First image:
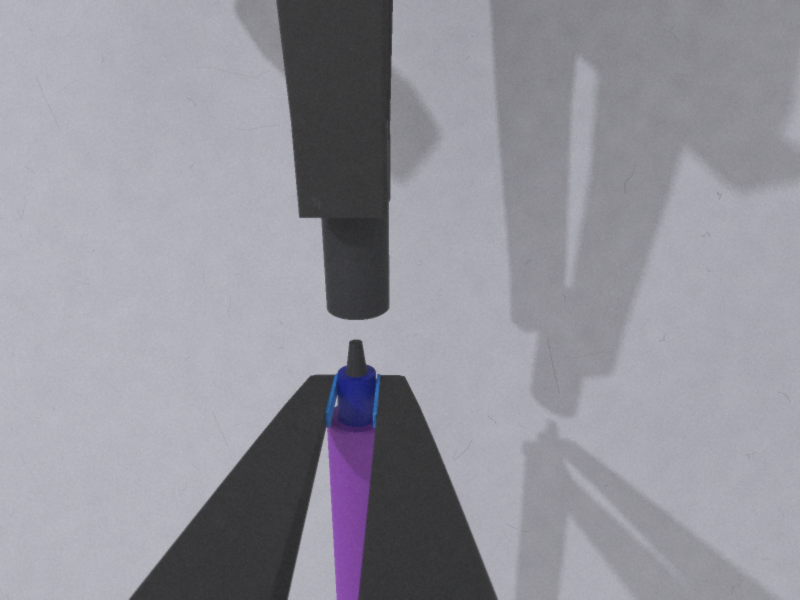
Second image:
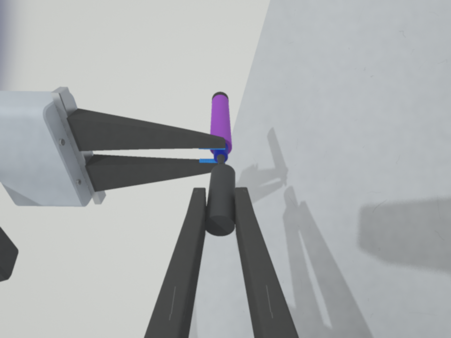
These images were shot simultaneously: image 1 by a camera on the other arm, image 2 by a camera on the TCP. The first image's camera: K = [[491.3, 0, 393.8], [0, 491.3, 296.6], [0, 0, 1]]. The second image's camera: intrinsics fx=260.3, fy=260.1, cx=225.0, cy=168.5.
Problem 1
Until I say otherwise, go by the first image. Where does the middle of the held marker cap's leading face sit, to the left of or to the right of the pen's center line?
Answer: Right
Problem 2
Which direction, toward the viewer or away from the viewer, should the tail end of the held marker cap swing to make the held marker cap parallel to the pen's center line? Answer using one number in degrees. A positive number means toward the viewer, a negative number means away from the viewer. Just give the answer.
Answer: -3
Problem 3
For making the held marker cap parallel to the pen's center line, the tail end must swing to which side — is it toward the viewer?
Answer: No
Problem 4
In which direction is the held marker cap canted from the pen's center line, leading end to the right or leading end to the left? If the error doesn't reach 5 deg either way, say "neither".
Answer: neither
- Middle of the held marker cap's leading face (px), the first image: [358, 307]
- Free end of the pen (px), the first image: [355, 342]
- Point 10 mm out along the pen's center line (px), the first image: [354, 306]
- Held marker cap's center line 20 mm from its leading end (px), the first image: [355, 233]
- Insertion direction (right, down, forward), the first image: [0.00, 0.94, 0.33]
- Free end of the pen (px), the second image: [220, 164]
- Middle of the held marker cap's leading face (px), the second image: [223, 173]
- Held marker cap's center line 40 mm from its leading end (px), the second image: [220, 217]
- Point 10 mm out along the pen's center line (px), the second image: [221, 173]
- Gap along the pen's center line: 9.3 mm
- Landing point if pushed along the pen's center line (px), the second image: [223, 165]
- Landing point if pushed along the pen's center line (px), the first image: [359, 339]
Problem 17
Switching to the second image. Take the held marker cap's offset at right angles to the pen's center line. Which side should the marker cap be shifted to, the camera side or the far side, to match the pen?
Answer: The camera side, 0.8 mm.
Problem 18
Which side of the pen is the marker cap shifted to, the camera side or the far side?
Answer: The far side, 0.8 mm.
